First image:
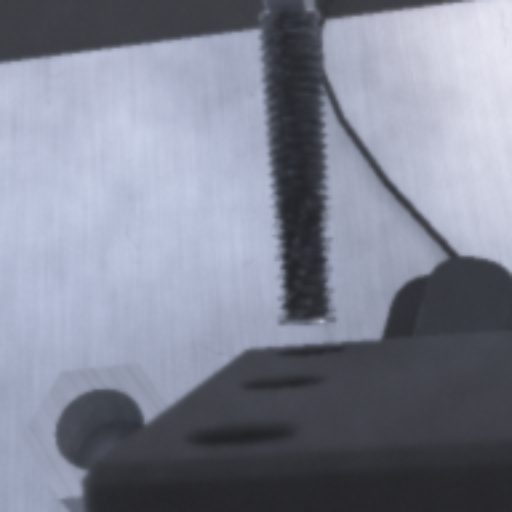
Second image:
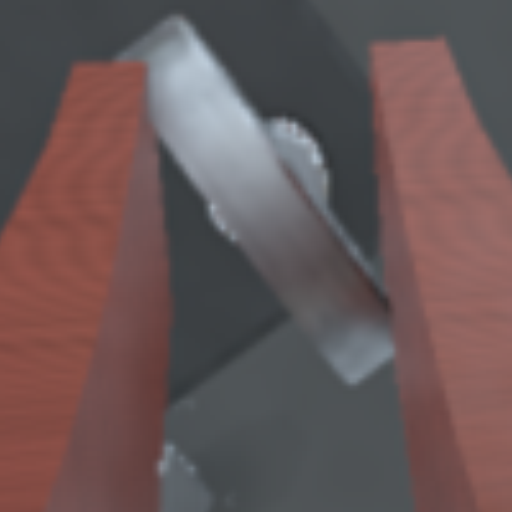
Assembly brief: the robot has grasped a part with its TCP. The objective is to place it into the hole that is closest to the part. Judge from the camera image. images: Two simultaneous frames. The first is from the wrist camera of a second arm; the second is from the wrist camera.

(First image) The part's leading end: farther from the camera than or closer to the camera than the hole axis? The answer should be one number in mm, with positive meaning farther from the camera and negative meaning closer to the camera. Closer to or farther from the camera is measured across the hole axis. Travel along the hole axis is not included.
0
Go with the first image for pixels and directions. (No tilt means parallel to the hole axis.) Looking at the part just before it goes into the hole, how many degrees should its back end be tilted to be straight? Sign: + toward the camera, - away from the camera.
+2°
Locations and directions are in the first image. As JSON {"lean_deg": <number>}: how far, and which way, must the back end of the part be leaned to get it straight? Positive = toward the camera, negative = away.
{"lean_deg": 2}
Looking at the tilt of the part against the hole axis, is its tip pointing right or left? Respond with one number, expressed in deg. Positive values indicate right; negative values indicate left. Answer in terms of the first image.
-1
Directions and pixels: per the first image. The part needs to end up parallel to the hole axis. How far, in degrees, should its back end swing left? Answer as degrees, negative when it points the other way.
1
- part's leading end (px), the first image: (307, 323)
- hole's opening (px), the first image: (309, 351)
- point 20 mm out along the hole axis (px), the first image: (293, 140)
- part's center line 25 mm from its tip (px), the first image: (291, 54)
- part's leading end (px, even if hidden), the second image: (274, 167)
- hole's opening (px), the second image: (276, 170)
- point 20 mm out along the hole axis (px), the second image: (270, 171)
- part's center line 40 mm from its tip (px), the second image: (263, 202)
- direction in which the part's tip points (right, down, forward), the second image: [0.07, 0.06, 1.00]
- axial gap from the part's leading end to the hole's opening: 3 mm
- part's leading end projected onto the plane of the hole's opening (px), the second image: (274, 167)
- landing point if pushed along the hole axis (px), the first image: (309, 351)
